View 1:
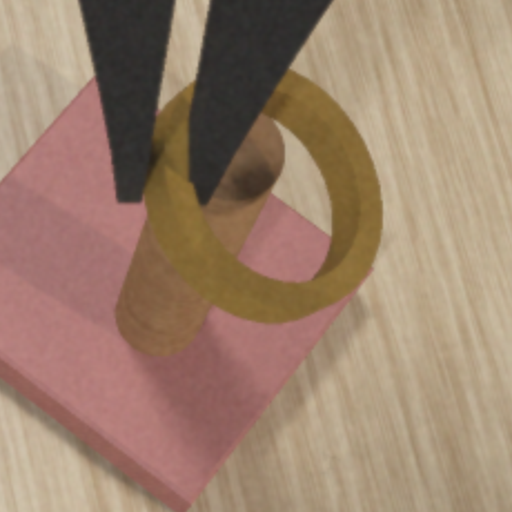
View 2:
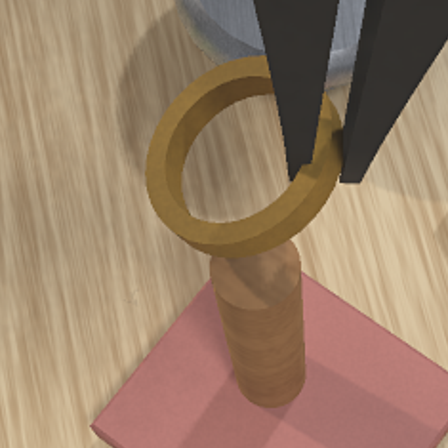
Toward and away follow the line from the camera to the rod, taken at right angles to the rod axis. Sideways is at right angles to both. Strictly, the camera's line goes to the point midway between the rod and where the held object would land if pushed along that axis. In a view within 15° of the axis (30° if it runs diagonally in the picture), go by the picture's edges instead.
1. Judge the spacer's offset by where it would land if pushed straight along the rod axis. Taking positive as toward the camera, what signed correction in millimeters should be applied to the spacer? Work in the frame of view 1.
-11 mm

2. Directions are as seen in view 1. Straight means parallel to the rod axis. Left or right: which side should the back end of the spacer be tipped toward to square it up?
Left

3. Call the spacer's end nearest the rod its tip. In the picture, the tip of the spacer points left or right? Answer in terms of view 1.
left

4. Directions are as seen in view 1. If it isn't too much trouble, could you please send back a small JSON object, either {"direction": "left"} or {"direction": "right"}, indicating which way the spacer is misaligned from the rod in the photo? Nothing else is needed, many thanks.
{"direction": "right"}
